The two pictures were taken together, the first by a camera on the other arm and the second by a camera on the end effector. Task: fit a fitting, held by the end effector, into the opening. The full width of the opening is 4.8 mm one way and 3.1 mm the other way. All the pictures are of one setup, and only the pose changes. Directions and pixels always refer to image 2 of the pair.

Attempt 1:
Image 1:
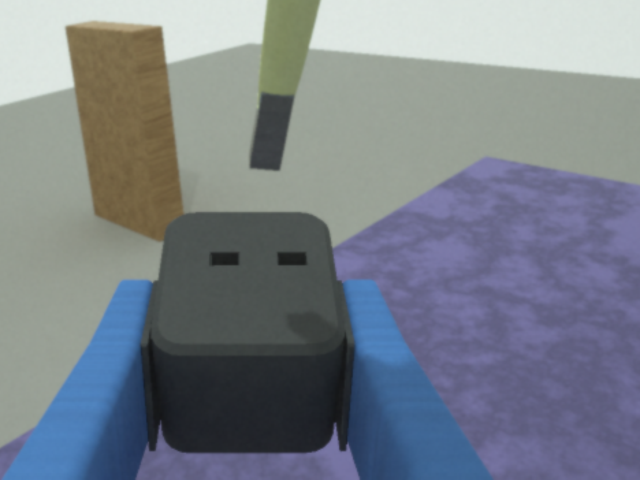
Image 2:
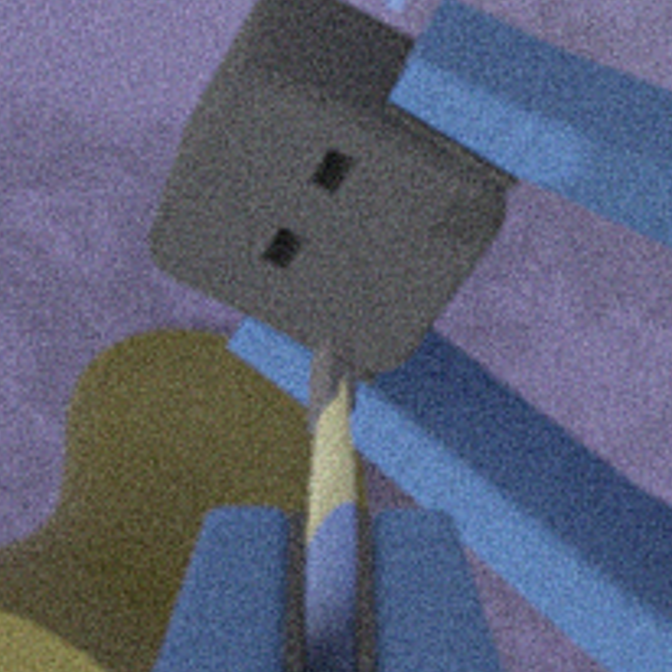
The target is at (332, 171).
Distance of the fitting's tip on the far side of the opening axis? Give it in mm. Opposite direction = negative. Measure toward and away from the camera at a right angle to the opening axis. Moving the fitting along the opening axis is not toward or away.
7
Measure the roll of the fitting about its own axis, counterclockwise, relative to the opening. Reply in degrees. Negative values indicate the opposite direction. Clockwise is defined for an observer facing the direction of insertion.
2
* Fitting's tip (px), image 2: (332, 349)
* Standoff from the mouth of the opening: 23 mm

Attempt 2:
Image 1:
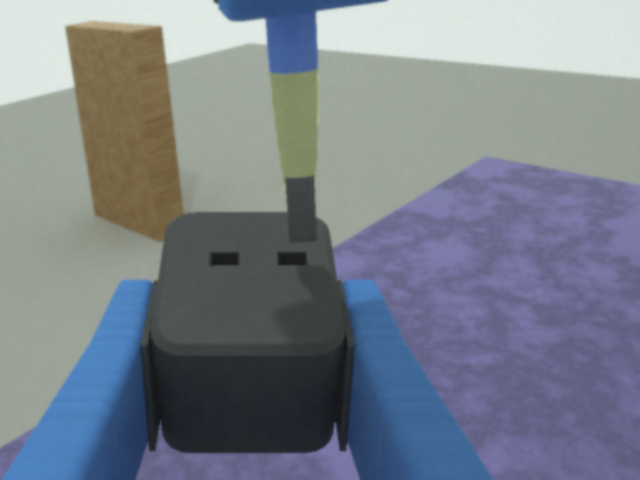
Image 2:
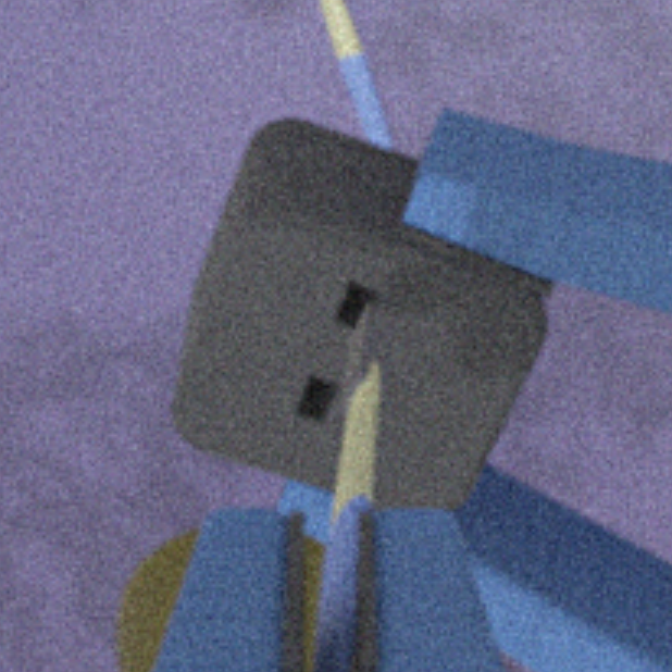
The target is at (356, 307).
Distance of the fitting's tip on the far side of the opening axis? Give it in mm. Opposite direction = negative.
-1
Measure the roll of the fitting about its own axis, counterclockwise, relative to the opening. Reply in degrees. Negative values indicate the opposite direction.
-1
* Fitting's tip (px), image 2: (372, 325)
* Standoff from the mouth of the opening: 6 mm
